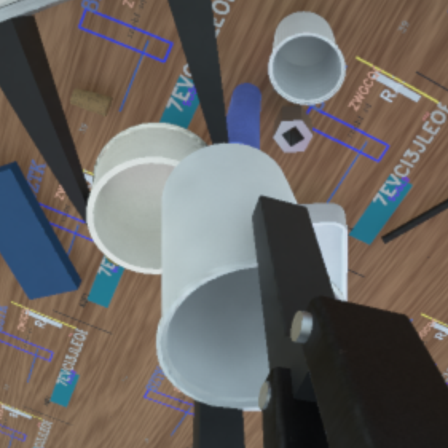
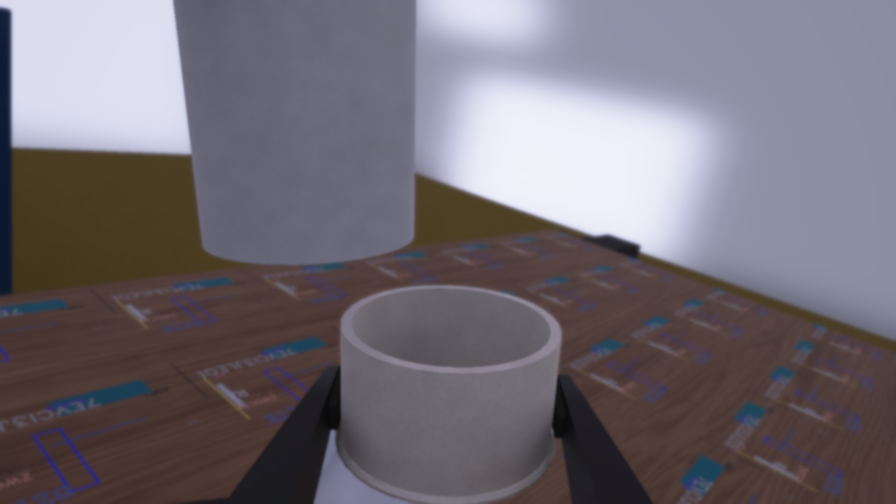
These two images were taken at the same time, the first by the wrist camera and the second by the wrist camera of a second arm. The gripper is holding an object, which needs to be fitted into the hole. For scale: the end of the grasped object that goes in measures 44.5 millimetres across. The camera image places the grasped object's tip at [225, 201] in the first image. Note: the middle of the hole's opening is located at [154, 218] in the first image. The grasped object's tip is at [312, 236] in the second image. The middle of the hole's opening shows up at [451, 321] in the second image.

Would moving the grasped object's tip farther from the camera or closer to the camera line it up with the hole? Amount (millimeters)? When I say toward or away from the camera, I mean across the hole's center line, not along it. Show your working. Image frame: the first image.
The first image: tip at [225, 201], hole at [154, 218]
The second image: tip at [312, 236], hole at [451, 321]
Let g be the gap along the axis, d the offset away from the first image's camera, and s the offset to the right in the first image
s ≈ 26.8 mm
In the first image it looks -8.0 mm out along the axis: 0.51 g + 0.85 d - 0.09 s = -8.0
In the second image it looks 16.8 mm out along the axis: 0.92 g + 0.37 d + 0.1 s = 16.8
Solving: g = 23.7 mm, d = -20.8 mm
So: Farther, 20.8 mm
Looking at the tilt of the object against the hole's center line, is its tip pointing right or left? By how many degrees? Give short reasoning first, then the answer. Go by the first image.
Tip at [225, 201]
50 mm back along its center line: [244, 289]
If it were straight, that would be at [237, 289]
The difference has a component of 7.8 px right
At about 3.57 px/mm, that's 7.8 / 3.57 = 2.2 mm
Its tail end leans asin(2.2 / 50) = 3° that way, so its tip points left
So: Left, 3 deg
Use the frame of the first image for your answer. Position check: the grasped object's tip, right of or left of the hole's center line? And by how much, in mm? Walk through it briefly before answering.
Tip at [225, 201], hole at [154, 218]
Gap along the axis ≈ 23.4 mm
Pushed straight in, it lands at [222, 171]
Its miss has a component of 68.8 px right
Scale that way ≈ 2.57 px/mm
Offset = 68.8 / 2.57 = 26.8 mm
So: Right, 26.8 mm
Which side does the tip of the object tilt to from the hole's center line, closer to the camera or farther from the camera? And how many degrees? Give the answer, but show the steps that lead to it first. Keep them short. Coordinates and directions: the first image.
Tip at [225, 201]
50 mm back along its center line: [244, 289]
If it were straight, that would be at [237, 289]
The difference has a component of 1.2 px farther from the camera
At about 2.85 px/mm, that's 1.2 / 2.85 = 0.4 mm
Its tail end leans asin(0.4 / 50) = 0° that way
So: 0 deg
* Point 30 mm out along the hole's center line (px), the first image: [150, 261]
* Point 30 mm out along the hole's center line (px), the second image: [457, 203]
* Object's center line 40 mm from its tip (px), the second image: [301, 43]
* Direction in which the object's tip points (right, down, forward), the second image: [-0.01, 0.97, 0.26]
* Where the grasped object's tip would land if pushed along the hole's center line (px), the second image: [313, 335]
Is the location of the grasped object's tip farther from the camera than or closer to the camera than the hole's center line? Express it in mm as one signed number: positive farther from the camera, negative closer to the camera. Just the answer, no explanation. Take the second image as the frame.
-8.6
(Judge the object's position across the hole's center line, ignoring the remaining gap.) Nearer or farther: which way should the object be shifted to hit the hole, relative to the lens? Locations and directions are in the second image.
Farther
